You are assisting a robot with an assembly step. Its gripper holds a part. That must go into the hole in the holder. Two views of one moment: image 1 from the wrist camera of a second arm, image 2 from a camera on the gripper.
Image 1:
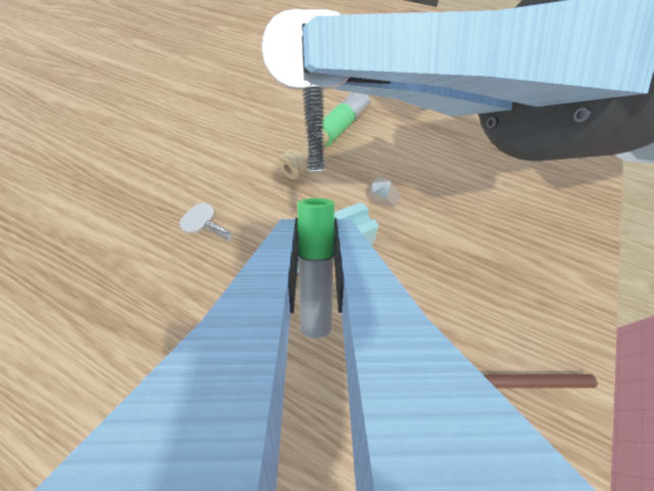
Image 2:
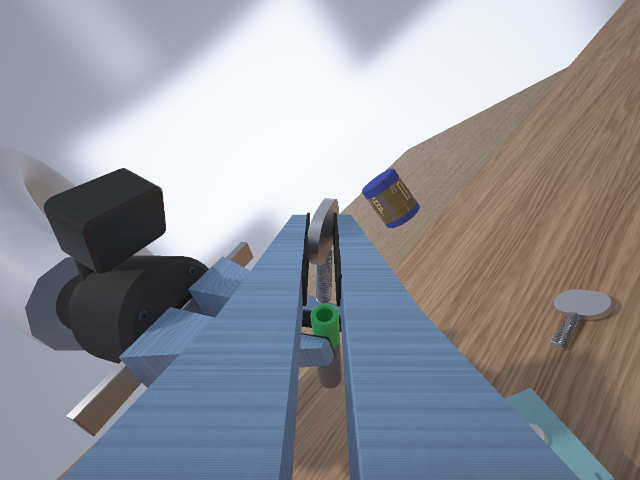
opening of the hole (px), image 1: [316, 201]
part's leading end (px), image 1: [316, 170]
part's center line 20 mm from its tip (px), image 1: [313, 94]
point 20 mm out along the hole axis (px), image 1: [316, 130]
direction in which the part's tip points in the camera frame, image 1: [0.03, 0.95, 0.30]
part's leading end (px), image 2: [323, 298]
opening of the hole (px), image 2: [324, 313]
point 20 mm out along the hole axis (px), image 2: [321, 276]
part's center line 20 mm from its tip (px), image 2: [323, 255]
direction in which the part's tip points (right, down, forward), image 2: [0.00, 0.83, 0.55]
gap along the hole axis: 9.1 mm
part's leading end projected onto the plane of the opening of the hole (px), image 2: [325, 314]
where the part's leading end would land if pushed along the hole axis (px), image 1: [316, 201]
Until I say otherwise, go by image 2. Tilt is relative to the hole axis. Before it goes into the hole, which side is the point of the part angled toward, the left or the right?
It's angled toward the left.
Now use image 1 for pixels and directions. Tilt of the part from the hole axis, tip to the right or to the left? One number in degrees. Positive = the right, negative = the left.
3
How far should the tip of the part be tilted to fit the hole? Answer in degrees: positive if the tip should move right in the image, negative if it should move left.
-3°
